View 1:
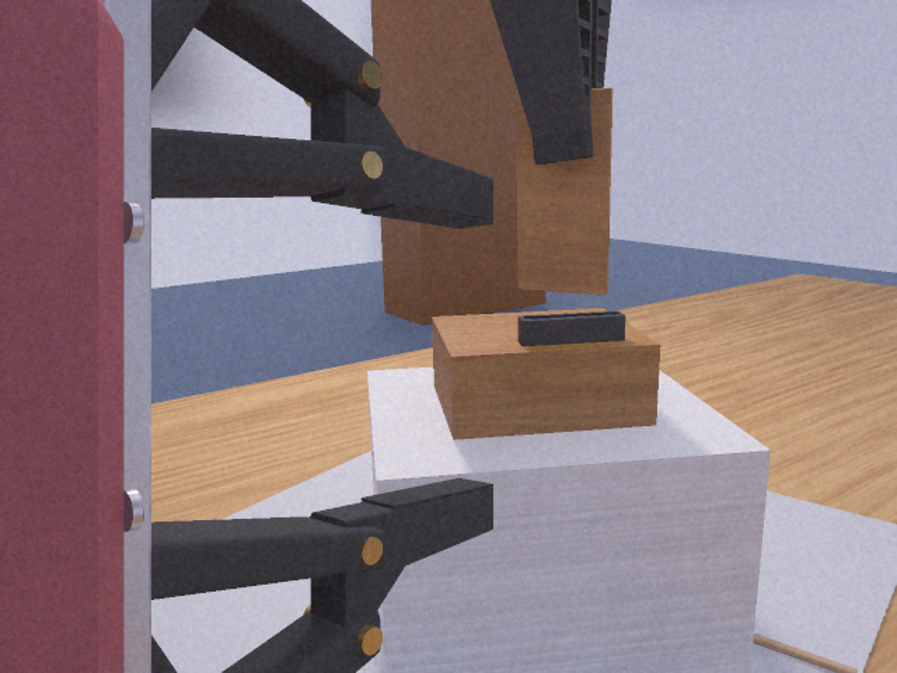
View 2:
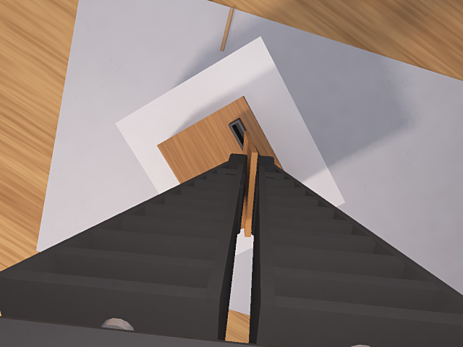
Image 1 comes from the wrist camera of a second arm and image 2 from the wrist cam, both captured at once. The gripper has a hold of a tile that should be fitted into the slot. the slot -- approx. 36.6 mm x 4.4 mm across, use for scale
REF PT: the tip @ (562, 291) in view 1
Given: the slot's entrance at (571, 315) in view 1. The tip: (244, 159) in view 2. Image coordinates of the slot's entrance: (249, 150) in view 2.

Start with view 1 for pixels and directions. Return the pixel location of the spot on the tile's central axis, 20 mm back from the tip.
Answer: (562, 239)
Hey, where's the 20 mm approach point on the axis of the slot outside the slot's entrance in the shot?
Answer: (572, 262)
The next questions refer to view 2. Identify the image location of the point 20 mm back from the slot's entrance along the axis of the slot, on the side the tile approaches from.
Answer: (248, 156)
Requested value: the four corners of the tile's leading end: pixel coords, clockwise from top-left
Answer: (244, 130), (248, 131), (244, 187), (240, 187)
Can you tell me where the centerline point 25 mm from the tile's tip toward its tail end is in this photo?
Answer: (246, 169)
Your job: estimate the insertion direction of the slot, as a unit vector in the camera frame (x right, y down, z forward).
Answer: [0.06, -0.24, 0.97]
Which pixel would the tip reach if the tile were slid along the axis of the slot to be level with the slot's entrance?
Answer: (244, 157)
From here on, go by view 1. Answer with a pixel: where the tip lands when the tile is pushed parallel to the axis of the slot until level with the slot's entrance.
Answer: (561, 313)
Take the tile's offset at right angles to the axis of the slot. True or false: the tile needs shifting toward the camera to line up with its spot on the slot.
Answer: True
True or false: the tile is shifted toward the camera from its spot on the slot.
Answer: False
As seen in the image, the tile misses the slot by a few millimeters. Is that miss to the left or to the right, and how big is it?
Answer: To the left, 3.7 mm
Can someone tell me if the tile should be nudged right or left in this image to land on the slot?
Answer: It should be nudged right.
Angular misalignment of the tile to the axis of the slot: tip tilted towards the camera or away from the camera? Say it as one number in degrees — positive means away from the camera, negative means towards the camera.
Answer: 3
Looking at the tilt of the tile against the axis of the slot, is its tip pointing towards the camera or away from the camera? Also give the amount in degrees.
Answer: 3° away
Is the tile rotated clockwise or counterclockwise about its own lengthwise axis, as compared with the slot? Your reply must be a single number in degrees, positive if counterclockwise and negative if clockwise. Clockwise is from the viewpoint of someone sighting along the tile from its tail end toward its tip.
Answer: -33
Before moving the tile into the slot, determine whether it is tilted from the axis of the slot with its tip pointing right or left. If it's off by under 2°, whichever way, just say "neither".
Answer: neither
